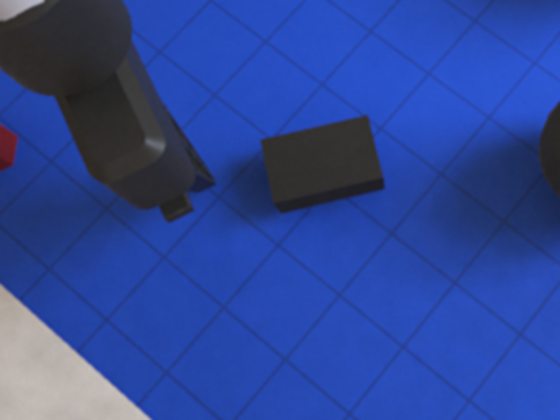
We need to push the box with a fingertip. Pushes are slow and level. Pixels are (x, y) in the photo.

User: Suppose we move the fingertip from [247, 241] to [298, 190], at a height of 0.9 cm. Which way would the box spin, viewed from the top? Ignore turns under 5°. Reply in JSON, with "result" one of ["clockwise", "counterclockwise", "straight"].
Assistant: {"result": "straight"}
